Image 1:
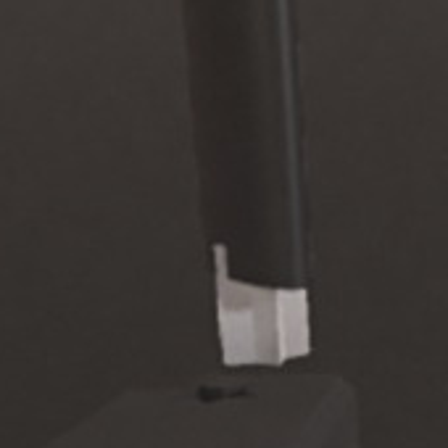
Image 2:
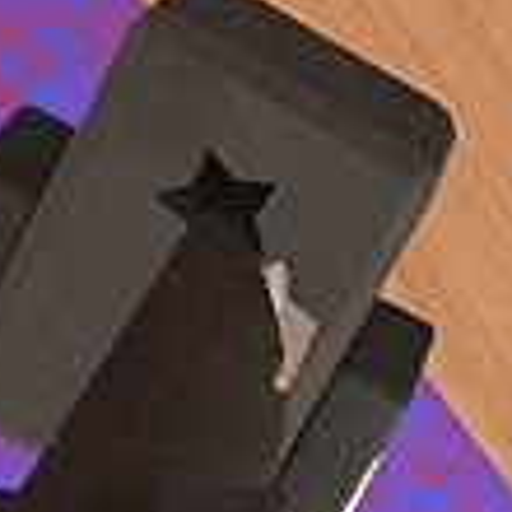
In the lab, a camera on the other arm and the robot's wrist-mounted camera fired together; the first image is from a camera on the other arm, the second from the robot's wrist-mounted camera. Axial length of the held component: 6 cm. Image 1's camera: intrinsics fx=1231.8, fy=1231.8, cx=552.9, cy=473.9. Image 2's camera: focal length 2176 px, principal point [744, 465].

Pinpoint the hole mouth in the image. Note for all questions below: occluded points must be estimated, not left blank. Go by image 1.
[216, 393]
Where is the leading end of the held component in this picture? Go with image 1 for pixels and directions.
[262, 356]
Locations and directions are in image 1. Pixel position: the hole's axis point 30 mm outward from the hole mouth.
[189, 74]
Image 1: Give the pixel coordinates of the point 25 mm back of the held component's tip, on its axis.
[242, 81]
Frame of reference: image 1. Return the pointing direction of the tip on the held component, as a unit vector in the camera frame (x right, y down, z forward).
[-0.01, 0.94, 0.34]
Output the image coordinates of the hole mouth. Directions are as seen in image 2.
[218, 209]
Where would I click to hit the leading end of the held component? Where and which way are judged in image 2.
[255, 307]
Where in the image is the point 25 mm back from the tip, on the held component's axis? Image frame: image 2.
[173, 465]
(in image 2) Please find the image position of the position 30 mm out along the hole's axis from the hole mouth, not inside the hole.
[115, 353]
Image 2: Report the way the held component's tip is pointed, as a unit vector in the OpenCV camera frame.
[-0.01, -0.44, 0.90]
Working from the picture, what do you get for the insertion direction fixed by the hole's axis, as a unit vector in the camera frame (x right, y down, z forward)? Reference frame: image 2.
[-0.02, -0.39, 0.92]
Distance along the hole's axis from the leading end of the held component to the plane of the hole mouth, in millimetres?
4.3 mm
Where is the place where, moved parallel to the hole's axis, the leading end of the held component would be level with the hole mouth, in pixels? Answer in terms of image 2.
[266, 288]
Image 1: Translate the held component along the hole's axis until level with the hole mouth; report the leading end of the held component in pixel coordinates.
[265, 400]
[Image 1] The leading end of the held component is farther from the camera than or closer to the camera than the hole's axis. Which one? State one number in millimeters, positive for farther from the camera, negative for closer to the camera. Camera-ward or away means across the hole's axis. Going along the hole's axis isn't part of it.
-4.7
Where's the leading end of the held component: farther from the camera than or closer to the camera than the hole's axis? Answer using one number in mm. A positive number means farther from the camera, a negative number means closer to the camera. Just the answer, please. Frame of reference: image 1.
-4.7
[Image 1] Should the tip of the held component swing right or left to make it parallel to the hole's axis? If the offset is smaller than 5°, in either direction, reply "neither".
neither
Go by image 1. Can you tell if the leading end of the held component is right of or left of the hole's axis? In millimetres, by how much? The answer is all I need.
Right, 4.5 mm
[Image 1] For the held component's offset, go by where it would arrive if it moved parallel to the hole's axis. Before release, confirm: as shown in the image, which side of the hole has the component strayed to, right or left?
Right
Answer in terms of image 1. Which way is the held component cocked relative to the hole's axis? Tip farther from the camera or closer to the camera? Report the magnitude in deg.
Farther, 4°
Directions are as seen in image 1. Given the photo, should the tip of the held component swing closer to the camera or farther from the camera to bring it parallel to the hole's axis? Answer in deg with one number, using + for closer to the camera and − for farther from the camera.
4
